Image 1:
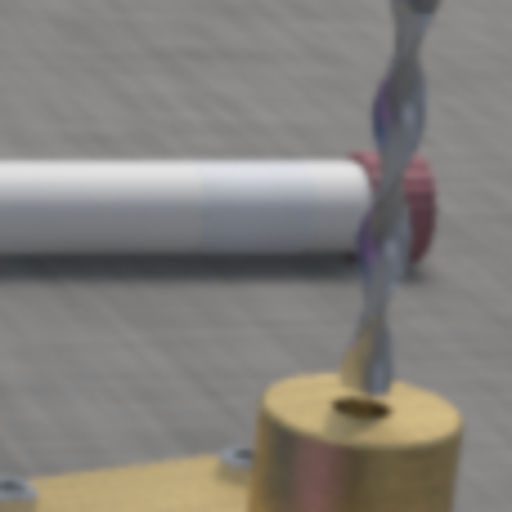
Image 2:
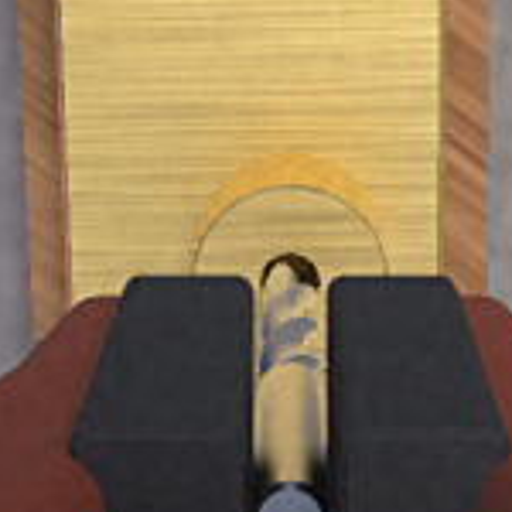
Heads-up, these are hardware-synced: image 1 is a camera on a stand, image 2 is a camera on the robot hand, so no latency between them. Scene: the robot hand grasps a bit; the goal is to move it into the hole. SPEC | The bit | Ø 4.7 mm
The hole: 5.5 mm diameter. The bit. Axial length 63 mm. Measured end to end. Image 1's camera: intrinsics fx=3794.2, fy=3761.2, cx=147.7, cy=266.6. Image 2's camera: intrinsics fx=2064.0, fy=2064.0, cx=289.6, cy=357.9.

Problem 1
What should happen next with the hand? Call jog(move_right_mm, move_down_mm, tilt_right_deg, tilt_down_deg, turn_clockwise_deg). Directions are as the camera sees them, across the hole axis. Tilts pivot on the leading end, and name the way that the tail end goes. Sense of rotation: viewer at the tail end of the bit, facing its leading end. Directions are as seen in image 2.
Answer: jog(0.0, 0.0, 0, 0, 0)
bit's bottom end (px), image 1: x=364, y=389
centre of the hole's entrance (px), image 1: x=362, y=407
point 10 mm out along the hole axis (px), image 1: x=375, y=300
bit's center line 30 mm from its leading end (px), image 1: x=405, y=60
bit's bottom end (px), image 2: x=290, y=286
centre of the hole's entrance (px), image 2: x=290, y=282
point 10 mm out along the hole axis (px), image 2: x=290, y=308
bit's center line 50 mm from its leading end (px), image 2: x=290, y=454
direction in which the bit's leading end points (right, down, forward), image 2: [0.00, -0.25, 0.97]
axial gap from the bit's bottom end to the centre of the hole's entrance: 1.7 mm
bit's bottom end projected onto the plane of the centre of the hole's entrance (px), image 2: x=290, y=282
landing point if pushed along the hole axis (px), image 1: x=362, y=407
